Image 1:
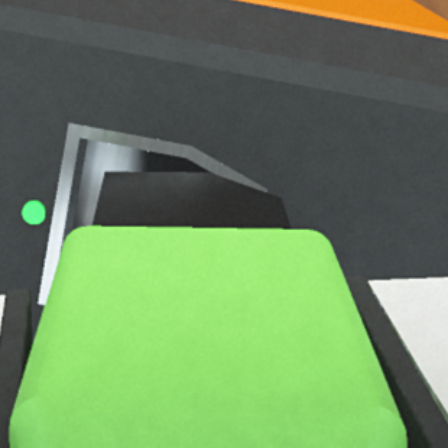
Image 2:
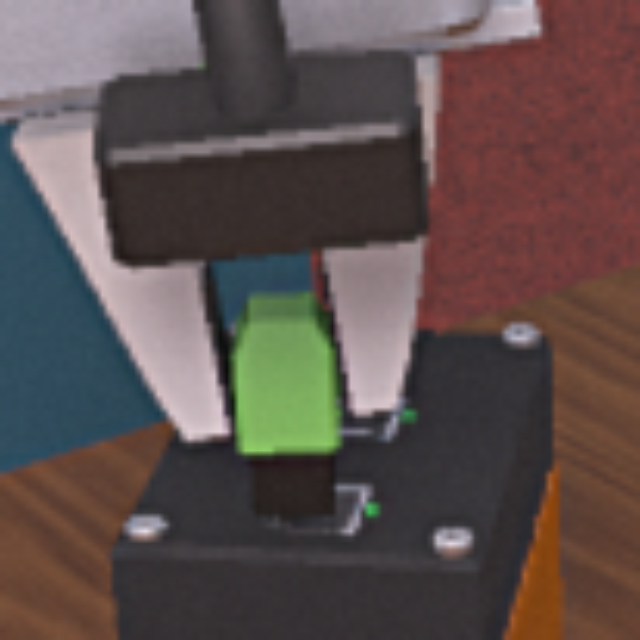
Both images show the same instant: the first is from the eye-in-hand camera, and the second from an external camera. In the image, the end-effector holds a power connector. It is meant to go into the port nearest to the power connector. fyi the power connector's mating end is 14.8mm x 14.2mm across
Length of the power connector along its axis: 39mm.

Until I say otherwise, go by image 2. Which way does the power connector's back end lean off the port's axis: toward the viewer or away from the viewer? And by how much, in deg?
0°

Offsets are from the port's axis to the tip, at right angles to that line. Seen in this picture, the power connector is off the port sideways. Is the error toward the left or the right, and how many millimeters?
Toward the left, 3.4 mm

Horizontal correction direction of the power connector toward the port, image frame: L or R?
R

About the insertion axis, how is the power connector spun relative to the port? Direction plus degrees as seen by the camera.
CCW 10°

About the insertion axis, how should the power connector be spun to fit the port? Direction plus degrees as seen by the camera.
CW 10°

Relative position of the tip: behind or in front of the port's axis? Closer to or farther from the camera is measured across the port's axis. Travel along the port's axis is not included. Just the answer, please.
Behind

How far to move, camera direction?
0.9 mm toward the camera.

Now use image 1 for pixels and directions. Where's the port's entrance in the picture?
(153, 234)

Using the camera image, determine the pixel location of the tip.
(192, 250)

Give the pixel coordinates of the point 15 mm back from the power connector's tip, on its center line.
(196, 349)

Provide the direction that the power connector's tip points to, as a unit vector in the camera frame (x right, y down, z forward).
[0.05, -0.20, 0.98]

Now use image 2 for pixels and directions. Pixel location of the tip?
(295, 501)

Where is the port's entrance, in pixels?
(314, 509)

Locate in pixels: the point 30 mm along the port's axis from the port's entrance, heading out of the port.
(304, 360)

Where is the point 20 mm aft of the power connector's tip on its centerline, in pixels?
(288, 402)

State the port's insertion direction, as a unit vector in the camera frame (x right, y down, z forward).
[0.05, 0.91, 0.40]

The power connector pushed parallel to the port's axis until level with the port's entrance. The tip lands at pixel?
(295, 508)

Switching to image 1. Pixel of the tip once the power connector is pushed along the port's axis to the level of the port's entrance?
(192, 242)
